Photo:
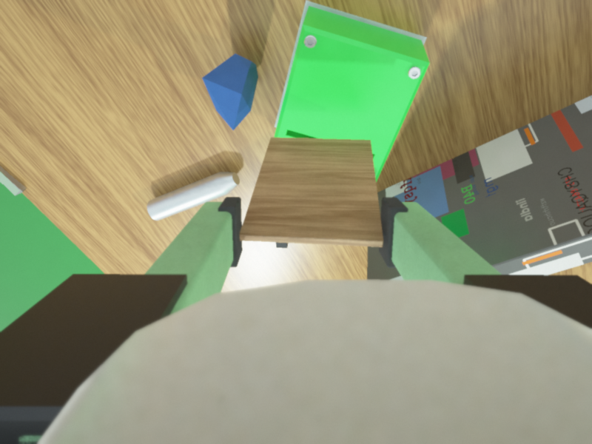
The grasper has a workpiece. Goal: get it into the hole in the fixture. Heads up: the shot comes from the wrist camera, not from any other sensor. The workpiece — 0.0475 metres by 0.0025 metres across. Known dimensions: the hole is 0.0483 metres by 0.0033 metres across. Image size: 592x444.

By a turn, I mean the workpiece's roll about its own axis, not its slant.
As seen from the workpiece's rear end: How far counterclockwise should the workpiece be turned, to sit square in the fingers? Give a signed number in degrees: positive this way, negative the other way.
-1

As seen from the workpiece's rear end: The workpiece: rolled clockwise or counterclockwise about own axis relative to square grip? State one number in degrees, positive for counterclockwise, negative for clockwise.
1

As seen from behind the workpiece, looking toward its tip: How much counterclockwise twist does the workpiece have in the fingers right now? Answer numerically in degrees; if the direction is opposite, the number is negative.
1
